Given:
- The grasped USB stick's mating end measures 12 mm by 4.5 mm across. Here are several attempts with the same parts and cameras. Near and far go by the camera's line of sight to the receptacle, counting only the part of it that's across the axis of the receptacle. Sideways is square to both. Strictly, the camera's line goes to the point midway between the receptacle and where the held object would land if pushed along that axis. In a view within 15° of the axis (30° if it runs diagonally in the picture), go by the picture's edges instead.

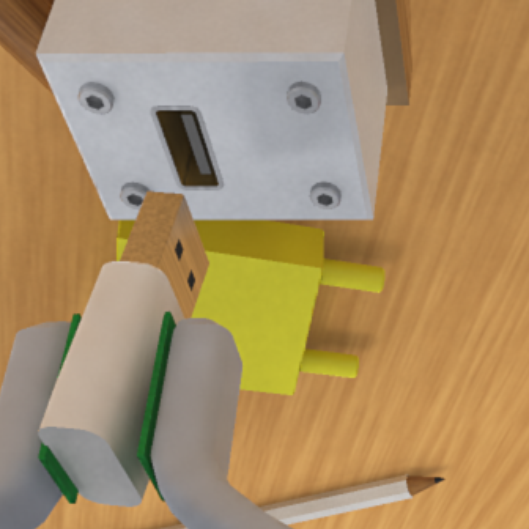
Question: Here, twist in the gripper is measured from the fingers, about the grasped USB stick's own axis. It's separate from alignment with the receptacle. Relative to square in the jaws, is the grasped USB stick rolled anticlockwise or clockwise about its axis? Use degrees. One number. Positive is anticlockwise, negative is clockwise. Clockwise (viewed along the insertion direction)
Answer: 0

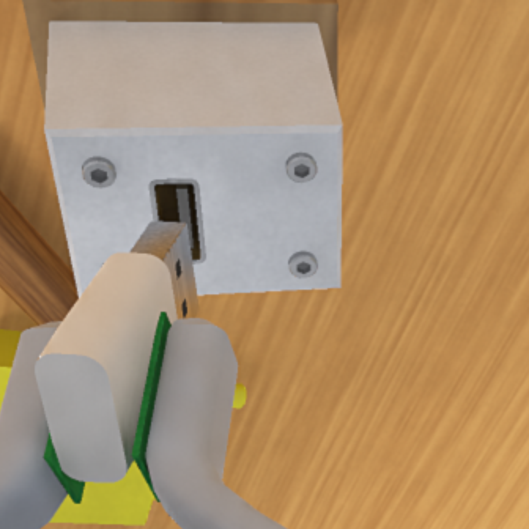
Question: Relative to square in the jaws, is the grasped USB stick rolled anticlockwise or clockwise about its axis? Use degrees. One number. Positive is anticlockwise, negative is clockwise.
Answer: -4

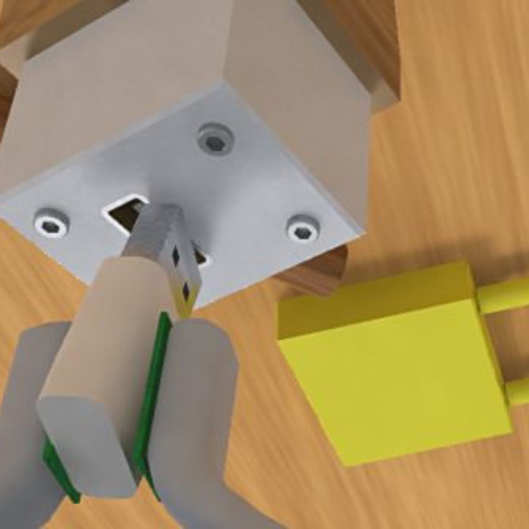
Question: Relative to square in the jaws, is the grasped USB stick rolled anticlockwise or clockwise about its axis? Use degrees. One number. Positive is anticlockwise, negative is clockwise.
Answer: -1

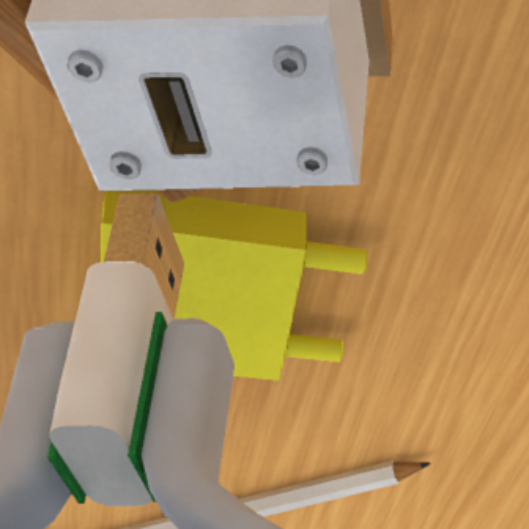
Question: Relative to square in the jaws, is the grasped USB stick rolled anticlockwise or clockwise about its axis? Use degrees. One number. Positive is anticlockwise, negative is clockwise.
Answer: 0

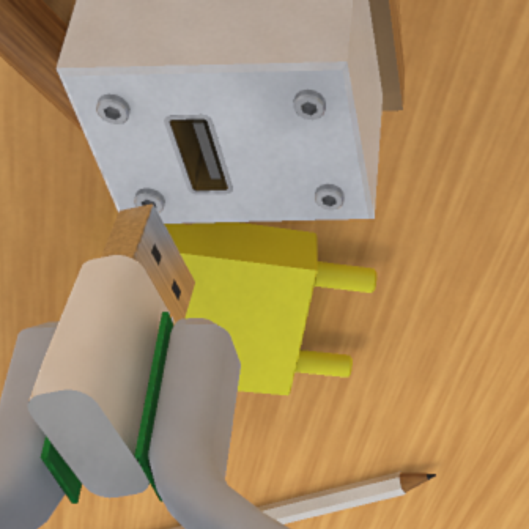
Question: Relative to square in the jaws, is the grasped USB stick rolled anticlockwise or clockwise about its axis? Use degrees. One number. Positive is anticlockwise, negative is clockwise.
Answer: 11

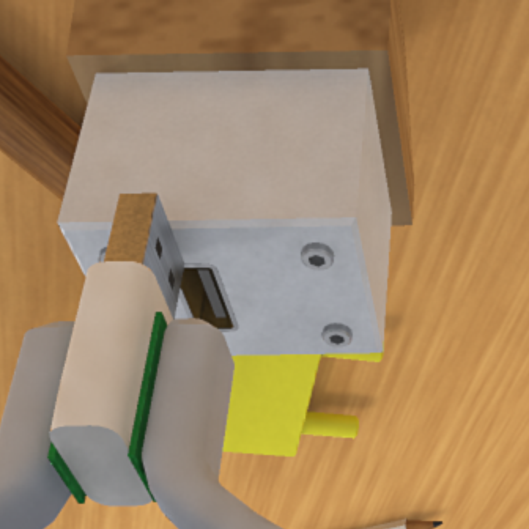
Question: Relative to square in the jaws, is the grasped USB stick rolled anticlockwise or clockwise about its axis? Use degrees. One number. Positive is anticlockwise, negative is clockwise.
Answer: 0

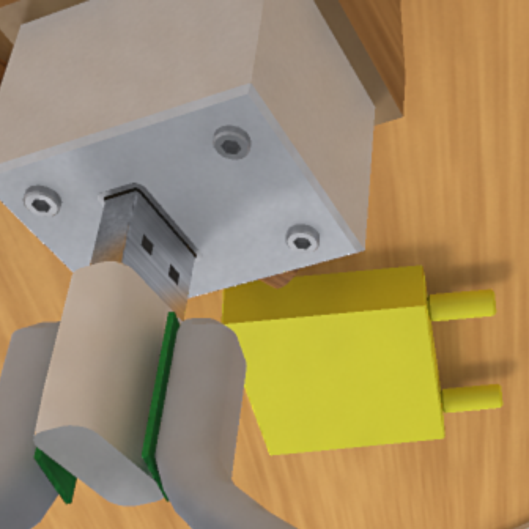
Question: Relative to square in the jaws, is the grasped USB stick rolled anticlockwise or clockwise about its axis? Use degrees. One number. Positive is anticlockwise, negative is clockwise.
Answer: 19

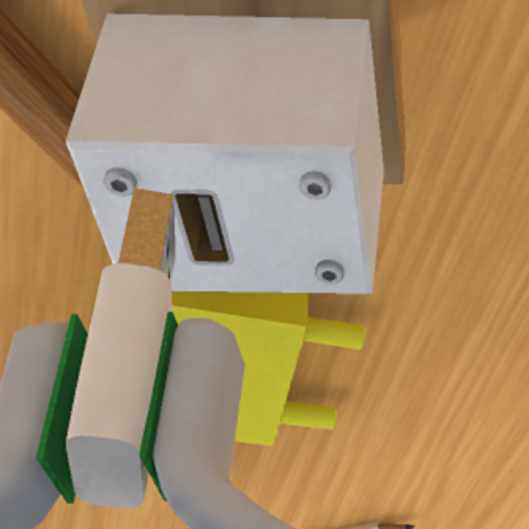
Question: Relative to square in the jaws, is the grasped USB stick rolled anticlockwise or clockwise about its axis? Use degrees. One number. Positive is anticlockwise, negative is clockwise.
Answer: -15
